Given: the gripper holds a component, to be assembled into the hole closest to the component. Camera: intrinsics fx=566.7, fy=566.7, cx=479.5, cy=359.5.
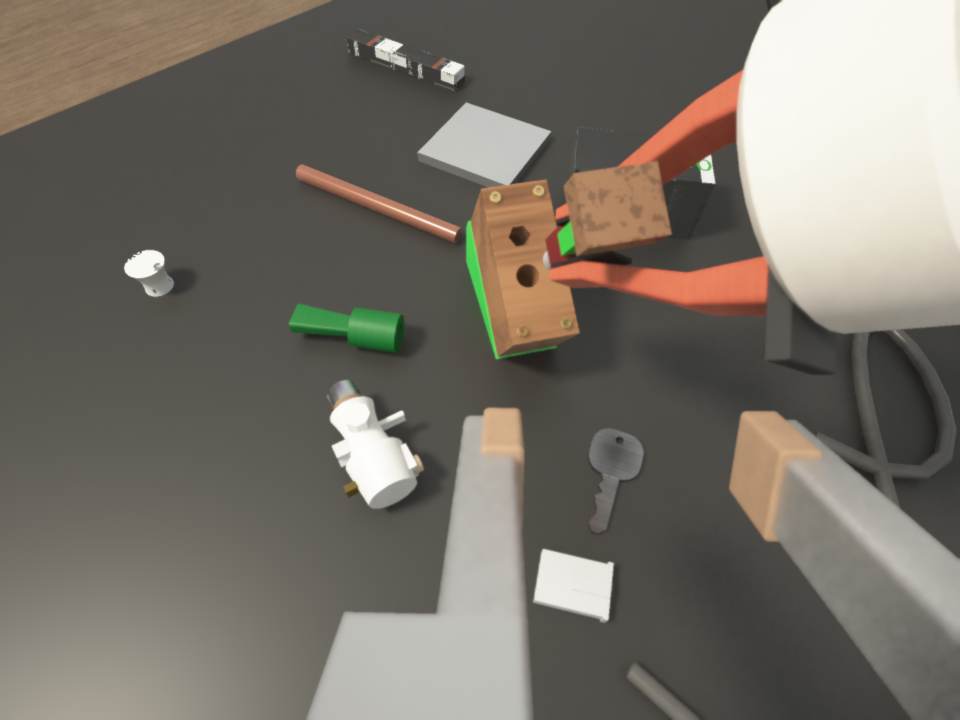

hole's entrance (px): (528, 275)
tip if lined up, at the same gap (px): (542, 258)
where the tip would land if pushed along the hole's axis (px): (539, 277)
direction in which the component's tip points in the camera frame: [-0.12, 0.03, 0.99]
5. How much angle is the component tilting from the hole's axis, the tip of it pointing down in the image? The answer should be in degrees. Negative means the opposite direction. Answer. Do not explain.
-4
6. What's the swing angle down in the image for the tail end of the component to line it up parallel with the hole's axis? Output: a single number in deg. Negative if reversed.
-4
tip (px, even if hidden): (555, 260)
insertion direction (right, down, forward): [-0.13, 0.11, 0.99]
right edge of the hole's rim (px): (539, 276)
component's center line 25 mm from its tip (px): (572, 245)
